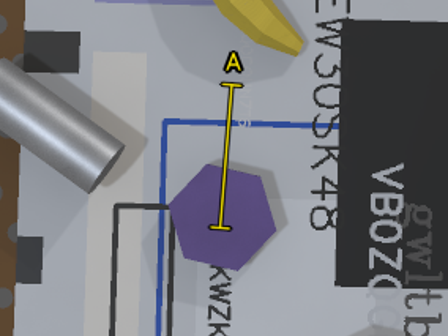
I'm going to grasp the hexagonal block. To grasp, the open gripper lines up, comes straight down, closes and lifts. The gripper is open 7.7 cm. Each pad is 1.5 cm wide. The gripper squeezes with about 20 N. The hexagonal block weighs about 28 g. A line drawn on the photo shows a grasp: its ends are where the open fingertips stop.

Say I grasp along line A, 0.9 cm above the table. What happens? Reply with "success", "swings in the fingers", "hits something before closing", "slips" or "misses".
hits something before closing
